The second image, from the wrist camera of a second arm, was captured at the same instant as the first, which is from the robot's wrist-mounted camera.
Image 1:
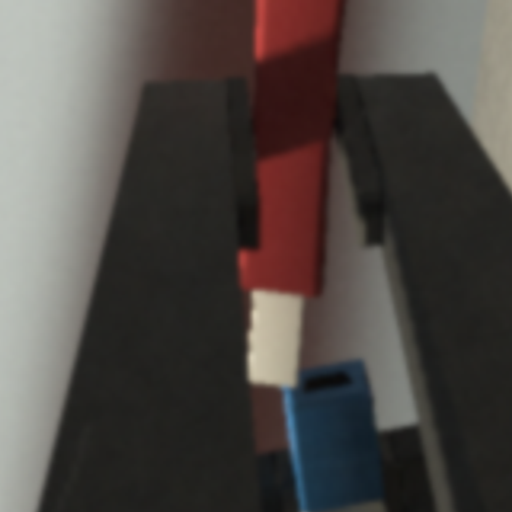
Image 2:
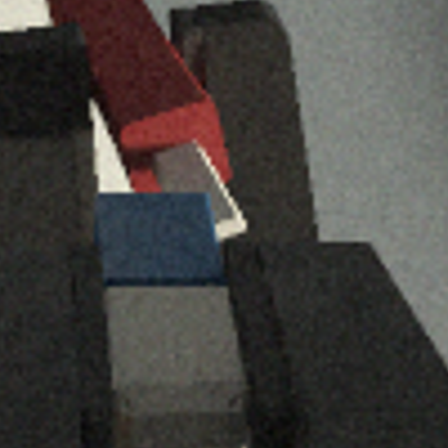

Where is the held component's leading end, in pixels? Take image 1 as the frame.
[272, 379]

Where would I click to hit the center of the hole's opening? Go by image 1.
[326, 381]

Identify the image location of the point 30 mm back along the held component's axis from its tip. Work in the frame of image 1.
[299, 44]

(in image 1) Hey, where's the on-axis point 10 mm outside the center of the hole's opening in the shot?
[315, 285]

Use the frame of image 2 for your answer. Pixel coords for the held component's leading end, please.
[218, 231]

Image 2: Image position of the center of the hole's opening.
[151, 222]

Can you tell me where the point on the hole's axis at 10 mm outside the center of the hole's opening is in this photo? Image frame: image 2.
[141, 155]

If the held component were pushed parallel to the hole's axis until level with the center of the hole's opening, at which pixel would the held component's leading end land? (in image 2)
[223, 257]

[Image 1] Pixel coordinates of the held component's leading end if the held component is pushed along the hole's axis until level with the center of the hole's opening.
[277, 414]

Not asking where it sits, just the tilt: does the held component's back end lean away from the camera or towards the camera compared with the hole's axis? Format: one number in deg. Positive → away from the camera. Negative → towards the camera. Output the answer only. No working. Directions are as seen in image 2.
-6

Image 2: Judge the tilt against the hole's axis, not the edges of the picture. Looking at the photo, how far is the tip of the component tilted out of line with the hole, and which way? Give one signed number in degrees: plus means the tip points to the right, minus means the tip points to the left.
10°

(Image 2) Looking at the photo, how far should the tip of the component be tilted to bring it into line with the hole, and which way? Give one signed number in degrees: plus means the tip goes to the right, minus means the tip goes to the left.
-10°

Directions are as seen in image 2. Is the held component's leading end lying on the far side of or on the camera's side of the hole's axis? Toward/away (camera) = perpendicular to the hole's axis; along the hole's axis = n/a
far side

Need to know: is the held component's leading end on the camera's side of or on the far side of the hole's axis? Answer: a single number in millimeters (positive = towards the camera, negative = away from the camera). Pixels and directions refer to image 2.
-3.2

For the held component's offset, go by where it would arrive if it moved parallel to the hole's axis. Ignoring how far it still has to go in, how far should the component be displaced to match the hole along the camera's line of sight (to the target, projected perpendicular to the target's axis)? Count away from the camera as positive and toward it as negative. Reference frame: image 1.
+2.8 mm

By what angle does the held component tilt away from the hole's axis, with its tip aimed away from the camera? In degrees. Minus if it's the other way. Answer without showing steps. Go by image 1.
-5
